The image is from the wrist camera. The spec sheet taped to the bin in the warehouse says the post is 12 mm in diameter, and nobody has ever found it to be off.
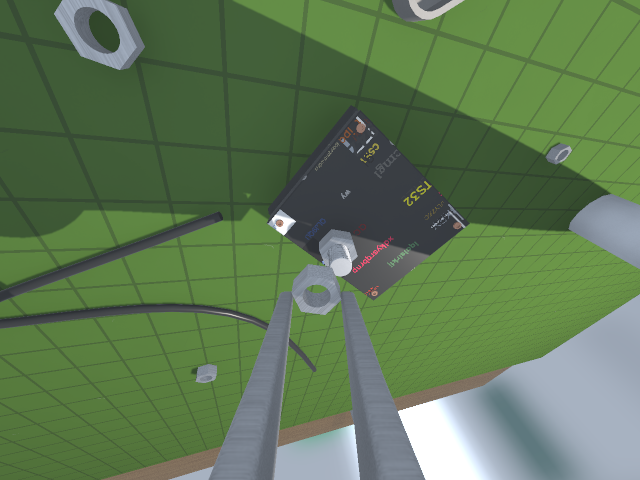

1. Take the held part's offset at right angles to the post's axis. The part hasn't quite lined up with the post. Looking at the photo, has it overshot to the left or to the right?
It has overshot to the left.
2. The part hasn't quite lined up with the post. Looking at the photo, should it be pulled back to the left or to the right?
It should be pulled back to the right.
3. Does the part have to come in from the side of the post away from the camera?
Yes
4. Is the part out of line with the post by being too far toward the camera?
No
